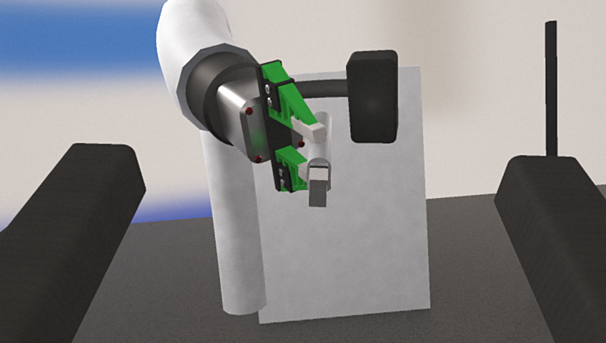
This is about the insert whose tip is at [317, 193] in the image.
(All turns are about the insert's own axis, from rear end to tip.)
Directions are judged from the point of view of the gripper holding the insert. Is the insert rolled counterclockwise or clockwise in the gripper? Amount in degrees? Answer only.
Counterclockwise, 7°
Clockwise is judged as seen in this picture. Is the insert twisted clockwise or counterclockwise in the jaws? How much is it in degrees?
Clockwise, 7°
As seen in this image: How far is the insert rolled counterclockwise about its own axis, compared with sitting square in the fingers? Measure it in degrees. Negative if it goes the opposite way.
-7
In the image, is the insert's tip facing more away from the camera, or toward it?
Toward
